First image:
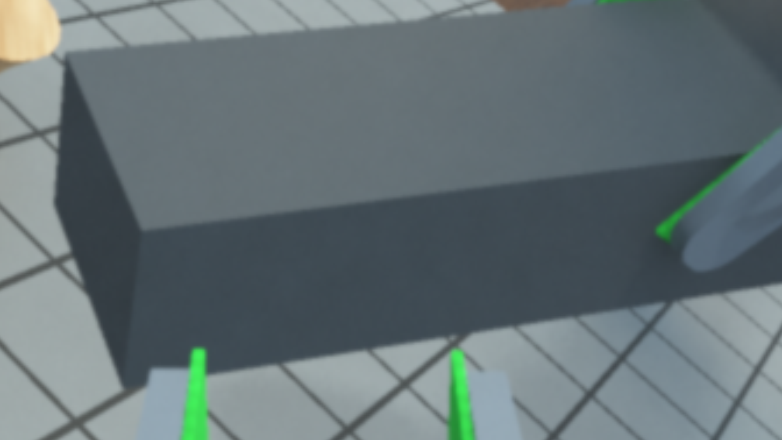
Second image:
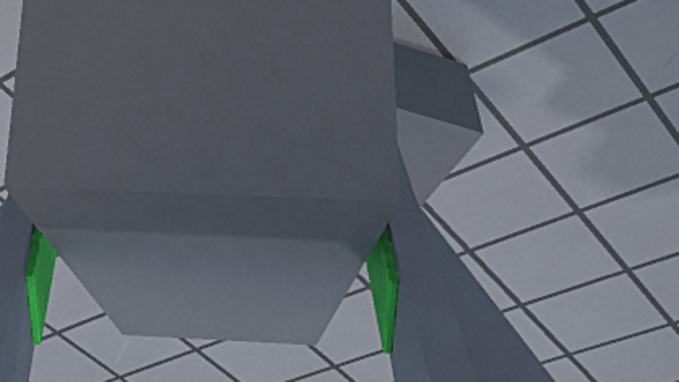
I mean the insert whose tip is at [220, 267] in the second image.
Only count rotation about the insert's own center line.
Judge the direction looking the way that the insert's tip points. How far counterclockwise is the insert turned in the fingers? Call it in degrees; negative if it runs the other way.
-2
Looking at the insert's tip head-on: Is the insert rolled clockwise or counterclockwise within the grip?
Counterclockwise
